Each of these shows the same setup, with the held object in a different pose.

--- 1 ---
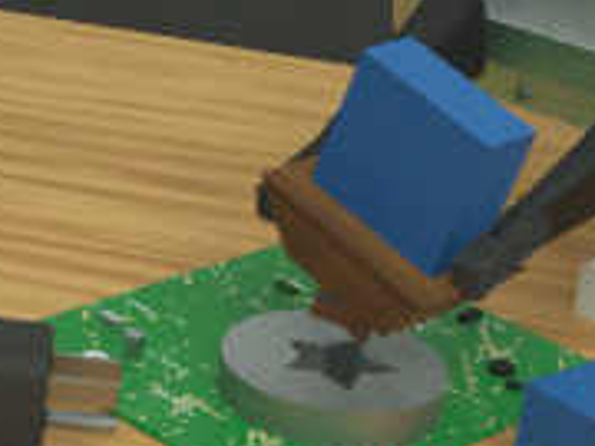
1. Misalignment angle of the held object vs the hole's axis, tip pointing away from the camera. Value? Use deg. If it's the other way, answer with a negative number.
10
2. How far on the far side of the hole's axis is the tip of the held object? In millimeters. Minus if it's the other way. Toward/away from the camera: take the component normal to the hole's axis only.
4.5
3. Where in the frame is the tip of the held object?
(352, 313)
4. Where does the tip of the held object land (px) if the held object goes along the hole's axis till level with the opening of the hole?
(346, 353)

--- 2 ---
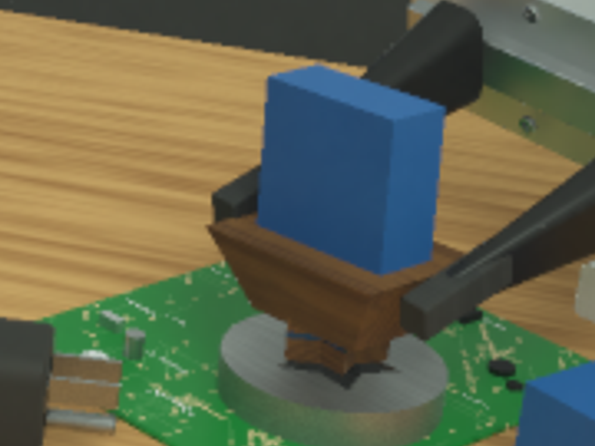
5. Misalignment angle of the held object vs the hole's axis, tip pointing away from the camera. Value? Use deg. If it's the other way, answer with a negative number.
-3
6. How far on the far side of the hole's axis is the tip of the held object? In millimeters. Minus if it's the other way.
-2.8
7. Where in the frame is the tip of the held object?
(333, 354)
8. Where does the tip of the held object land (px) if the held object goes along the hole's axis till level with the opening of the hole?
(331, 364)

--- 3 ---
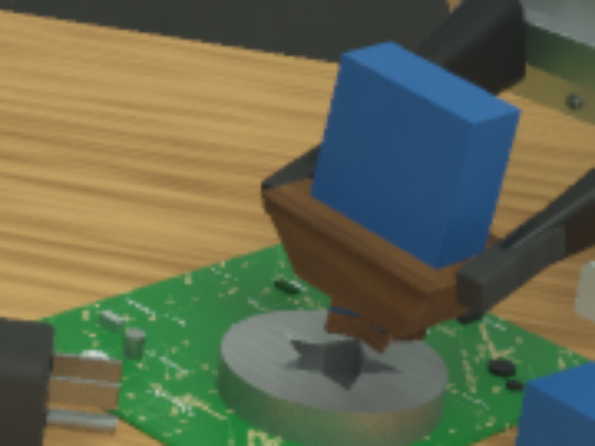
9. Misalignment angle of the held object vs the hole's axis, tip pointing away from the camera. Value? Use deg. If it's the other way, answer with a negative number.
3
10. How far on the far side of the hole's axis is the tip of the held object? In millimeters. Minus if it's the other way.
4.7
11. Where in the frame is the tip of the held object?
(370, 328)
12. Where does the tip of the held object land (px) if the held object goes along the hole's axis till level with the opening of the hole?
(365, 356)

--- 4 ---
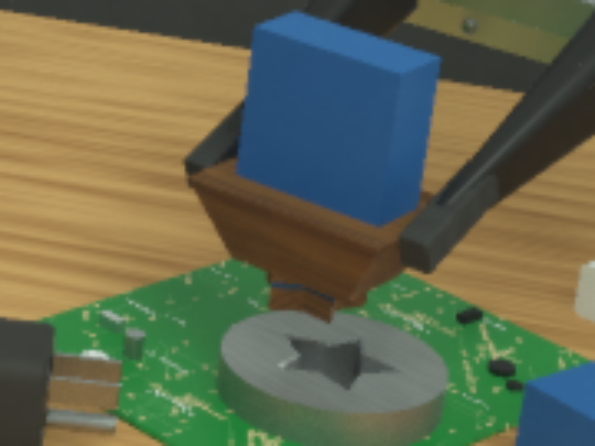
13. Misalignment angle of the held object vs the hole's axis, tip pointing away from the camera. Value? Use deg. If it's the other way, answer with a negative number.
0
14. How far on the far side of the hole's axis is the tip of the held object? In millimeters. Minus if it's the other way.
0.4
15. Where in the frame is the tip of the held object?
(310, 301)
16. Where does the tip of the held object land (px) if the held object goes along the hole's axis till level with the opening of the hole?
(303, 354)

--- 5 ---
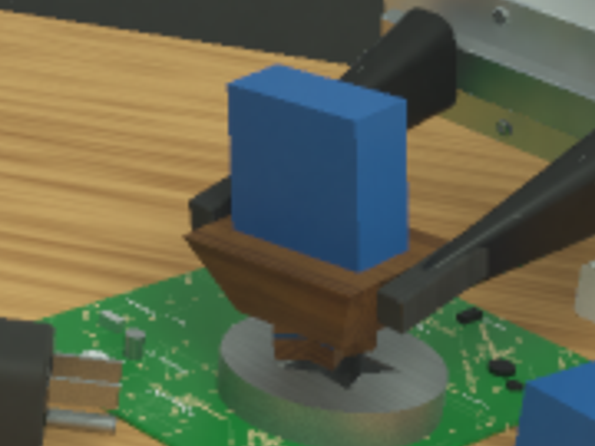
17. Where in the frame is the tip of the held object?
(321, 348)
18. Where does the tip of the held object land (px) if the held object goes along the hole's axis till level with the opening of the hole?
(320, 357)

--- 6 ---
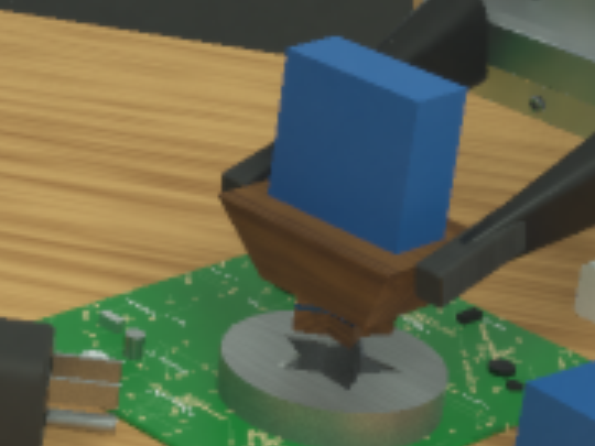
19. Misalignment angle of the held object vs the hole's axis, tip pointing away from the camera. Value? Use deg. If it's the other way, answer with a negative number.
0
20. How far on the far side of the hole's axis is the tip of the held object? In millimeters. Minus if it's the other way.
0.0
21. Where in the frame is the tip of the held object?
(338, 325)
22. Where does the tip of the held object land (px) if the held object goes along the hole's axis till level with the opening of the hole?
(334, 359)
